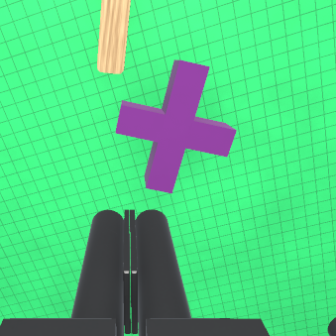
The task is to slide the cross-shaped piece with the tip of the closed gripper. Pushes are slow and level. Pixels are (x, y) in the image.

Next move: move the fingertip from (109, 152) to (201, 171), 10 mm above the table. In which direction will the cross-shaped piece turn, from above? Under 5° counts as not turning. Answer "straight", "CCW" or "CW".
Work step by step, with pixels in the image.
In the image, it goes mostly right.
The center of mass is at (173, 127).
The push's line passes below the center of mass.
Pushing right, below the center of mass, turns it counterclockwise.
Answer: CCW
